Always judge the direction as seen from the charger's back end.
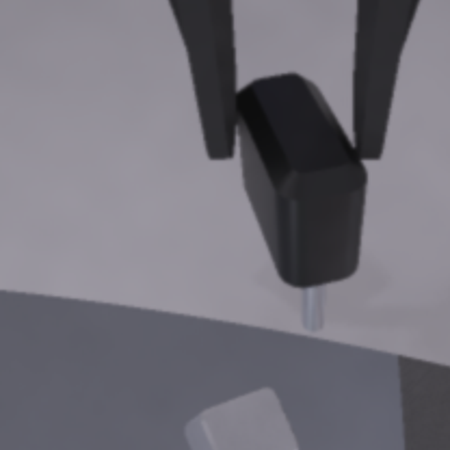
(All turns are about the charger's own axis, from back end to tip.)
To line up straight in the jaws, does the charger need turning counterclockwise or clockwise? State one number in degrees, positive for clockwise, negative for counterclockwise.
+17
